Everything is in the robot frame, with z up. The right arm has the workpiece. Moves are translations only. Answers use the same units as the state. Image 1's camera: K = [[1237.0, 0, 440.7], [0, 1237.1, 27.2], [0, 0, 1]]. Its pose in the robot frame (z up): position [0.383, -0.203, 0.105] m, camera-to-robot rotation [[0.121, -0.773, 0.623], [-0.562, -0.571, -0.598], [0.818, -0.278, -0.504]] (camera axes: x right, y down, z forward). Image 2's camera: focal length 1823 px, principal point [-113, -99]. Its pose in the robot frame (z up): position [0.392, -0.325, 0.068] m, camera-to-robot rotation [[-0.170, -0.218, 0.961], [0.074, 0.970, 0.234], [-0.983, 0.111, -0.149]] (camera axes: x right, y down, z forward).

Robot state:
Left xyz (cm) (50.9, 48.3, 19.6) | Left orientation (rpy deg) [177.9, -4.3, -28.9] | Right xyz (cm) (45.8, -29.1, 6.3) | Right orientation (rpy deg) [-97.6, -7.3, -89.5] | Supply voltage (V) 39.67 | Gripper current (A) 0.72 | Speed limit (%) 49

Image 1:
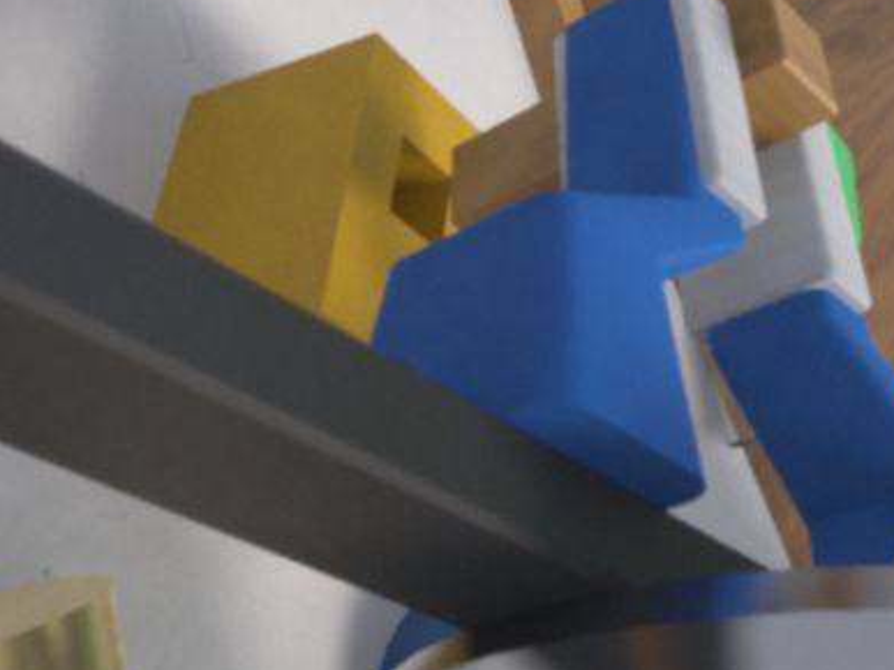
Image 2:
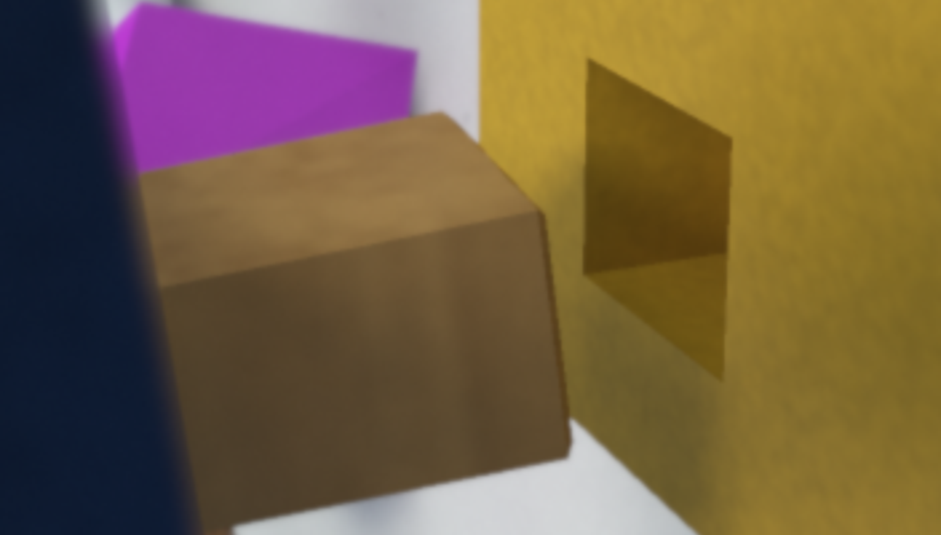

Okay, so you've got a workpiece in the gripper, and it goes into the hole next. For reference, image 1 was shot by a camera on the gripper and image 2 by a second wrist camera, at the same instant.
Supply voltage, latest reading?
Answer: 39.67 V
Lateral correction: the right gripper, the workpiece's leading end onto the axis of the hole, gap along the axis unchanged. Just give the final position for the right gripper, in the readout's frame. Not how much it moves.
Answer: (46.1, -29.1, 6.3)
